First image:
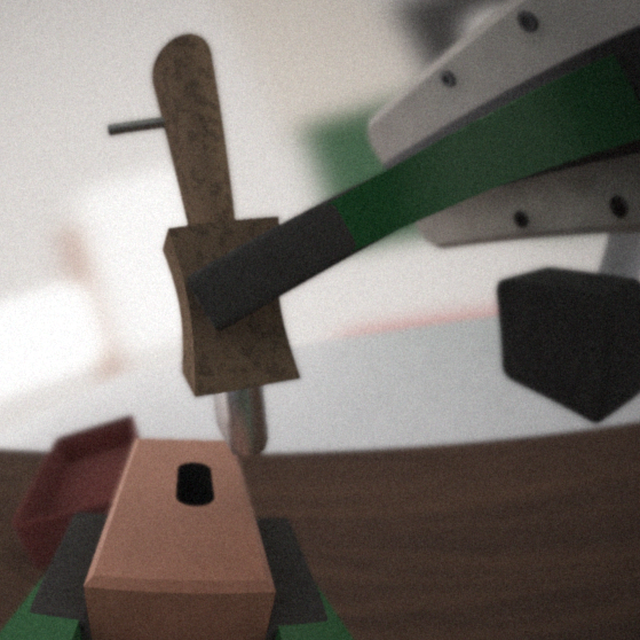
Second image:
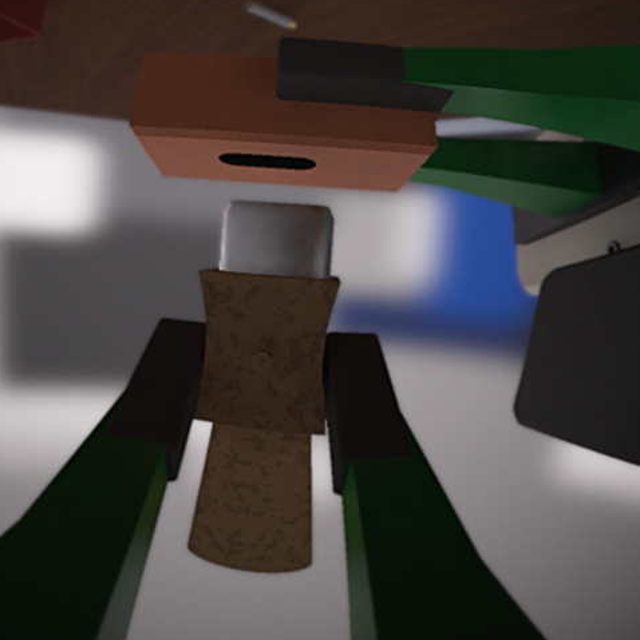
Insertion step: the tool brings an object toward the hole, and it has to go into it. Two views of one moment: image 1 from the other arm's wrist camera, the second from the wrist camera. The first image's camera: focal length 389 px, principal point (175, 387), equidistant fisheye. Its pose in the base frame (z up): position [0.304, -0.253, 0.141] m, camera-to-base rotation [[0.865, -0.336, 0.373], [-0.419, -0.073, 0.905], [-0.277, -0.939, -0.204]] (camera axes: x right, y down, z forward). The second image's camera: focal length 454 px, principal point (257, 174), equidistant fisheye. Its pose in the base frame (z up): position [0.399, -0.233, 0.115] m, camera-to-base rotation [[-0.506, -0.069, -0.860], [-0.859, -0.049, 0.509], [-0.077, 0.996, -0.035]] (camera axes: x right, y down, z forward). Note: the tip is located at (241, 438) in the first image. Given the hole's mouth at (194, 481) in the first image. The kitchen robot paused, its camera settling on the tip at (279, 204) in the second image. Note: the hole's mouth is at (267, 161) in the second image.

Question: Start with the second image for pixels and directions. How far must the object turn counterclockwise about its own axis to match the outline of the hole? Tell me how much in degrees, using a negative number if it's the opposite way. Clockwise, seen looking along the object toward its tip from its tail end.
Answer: -6.1
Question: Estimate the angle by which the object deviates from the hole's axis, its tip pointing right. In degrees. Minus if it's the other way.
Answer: 0.0
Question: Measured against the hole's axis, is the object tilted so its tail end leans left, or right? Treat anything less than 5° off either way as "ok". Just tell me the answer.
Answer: ok
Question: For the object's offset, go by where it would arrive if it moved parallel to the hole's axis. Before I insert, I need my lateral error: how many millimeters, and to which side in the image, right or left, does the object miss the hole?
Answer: 2.6 mm, right
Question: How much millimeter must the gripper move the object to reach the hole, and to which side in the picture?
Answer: 2.6 mm to the left
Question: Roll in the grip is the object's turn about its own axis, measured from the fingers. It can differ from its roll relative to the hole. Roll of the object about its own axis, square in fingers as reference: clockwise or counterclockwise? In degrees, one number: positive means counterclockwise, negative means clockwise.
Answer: 6.2
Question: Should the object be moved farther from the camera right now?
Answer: Yes
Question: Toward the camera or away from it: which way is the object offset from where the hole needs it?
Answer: Toward
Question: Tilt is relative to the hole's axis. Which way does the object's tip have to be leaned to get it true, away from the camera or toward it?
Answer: Away
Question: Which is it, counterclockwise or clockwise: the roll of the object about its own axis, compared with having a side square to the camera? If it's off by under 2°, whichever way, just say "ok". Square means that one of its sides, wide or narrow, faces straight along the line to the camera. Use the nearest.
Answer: counterclockwise
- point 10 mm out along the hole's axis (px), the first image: (196, 431)
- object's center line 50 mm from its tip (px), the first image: (196, 144)
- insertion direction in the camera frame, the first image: [-0.02, 0.97, 0.23]
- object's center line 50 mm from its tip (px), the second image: (255, 491)
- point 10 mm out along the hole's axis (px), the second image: (263, 215)
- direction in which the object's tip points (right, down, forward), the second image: [0.08, -0.98, 0.16]
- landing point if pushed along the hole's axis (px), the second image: (283, 146)
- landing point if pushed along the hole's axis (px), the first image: (237, 489)
